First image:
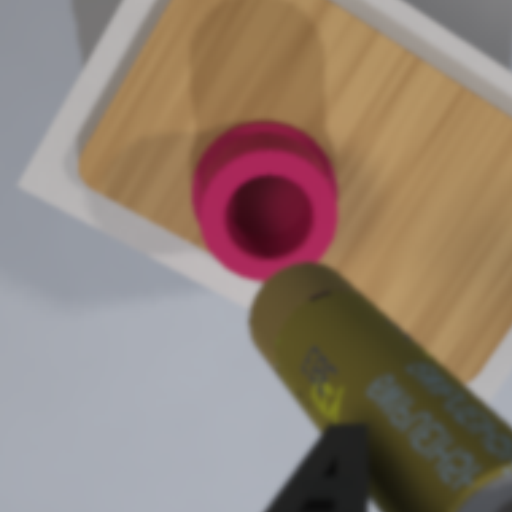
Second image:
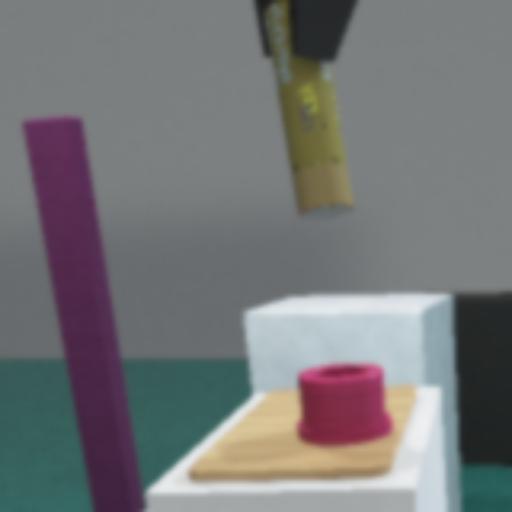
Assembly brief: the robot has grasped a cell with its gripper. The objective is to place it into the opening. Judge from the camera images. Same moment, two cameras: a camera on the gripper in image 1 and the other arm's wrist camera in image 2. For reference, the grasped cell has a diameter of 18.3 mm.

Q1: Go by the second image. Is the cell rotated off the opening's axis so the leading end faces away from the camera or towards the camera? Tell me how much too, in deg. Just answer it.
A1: Towards, 14°
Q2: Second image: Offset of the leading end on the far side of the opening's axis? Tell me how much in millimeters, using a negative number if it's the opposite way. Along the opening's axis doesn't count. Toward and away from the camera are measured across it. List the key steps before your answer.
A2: The second image: leading end at (326, 212), opening at (340, 371)
The first image: leading end at (301, 314), opening at (269, 217)
Let g be the gap along the axis, d the offset away from the second image's camera, and s the offset to the right in the second image
s ≈ -0.3 mm
In the second image it looks 51.9 mm out along the axis: 0.98 g + 0.2 d = 51.9
In the first image it looks 2.4 mm across the axis (right is positive): 0.87 d - 0.5 s = 2.4
Solving: g = 52.4 mm, d = 2.6 mm
Final answer: 2.6
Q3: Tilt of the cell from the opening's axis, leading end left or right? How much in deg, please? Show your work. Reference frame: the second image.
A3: Leading end at (326, 212)
30 mm back along its center line: (310, 120)
If it were straight, that would be at (318, 114)
The difference has a component of 7.9 px left
At about 3.12 px/mm, that's 7.9 / 3.12 = 2.5 mm
Its rear end leans asin(2.5 / 30) = 5° that way, so its leading end points right
Final answer: Right, 5°
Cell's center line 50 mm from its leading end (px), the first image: (443, 468)
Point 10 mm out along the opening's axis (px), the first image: (271, 231)
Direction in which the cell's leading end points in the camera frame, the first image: [-0.39, -0.27, 0.88]
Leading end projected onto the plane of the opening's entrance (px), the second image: (339, 369)
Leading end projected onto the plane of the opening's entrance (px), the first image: (281, 220)
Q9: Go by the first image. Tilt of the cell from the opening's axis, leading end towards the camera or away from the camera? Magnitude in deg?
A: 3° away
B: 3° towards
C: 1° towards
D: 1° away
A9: B
